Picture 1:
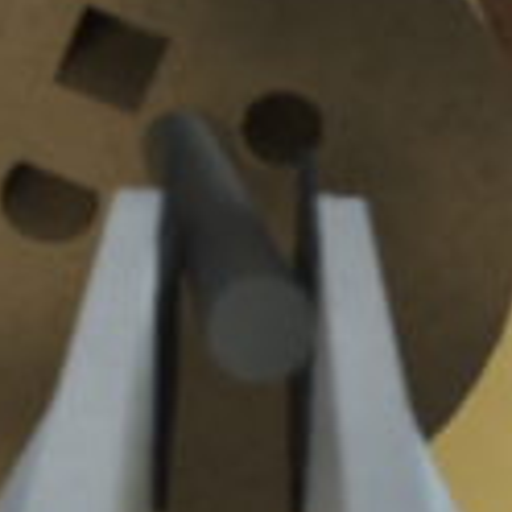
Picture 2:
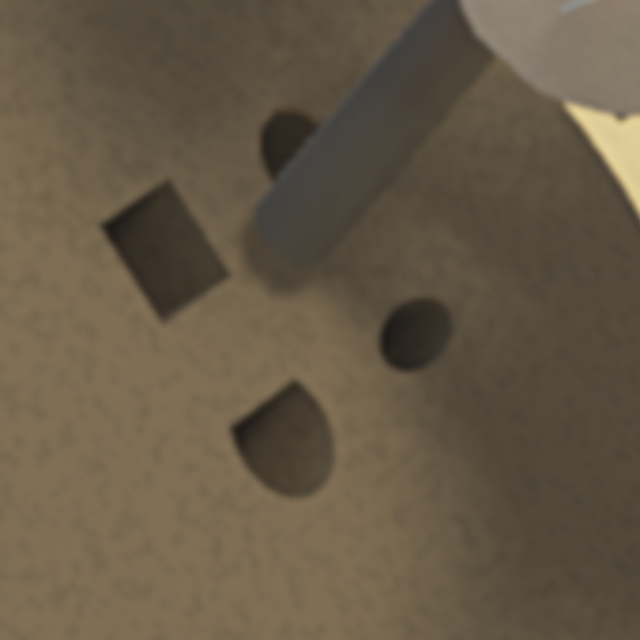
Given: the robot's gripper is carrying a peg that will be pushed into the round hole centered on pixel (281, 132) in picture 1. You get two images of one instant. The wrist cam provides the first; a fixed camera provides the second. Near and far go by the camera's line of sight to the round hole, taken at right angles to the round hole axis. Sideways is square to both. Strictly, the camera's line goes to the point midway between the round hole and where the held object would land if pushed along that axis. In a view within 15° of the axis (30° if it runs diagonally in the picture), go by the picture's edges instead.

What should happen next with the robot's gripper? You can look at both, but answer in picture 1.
Swing the peg's rear end 9° to the left and 13° further from the camera, pivoting on its tip. Shift the peg 10.8 mm to the right. Then slide it straight in.
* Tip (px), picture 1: x=176, y=146
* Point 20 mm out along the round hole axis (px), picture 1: x=283, y=221
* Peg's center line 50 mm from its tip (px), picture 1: x=252, y=309
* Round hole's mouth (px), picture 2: x=303, y=156
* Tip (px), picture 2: x=294, y=228
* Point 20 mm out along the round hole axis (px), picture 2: x=455, y=66
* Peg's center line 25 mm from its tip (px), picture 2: x=451, y=43
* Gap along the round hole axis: 4.4 mm
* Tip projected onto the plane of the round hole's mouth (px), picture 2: x=261, y=247
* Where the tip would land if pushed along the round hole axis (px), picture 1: x=178, y=129
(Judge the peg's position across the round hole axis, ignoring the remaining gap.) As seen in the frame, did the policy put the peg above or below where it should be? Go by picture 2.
Below
